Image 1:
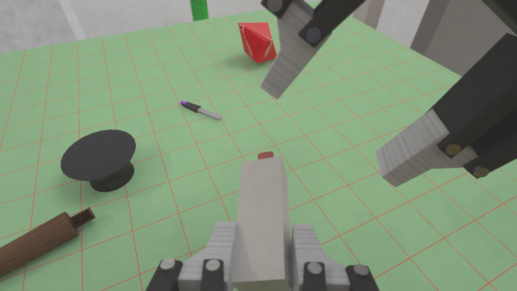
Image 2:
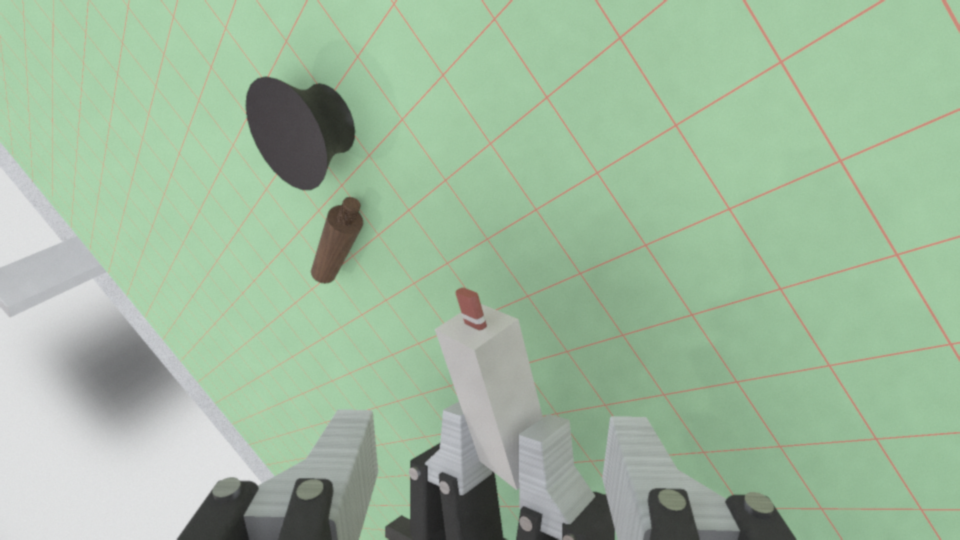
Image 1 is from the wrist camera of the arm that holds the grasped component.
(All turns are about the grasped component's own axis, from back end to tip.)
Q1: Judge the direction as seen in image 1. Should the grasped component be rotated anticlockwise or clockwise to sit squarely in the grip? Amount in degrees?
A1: clockwise, 15 deg
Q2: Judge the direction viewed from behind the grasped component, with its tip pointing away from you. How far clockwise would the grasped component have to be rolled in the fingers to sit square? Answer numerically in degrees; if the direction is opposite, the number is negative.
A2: 15
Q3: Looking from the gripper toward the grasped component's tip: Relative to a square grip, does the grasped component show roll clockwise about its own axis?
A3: no
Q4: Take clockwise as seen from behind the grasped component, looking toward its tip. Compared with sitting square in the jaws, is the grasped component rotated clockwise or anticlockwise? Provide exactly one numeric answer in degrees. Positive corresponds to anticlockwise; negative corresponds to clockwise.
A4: 15
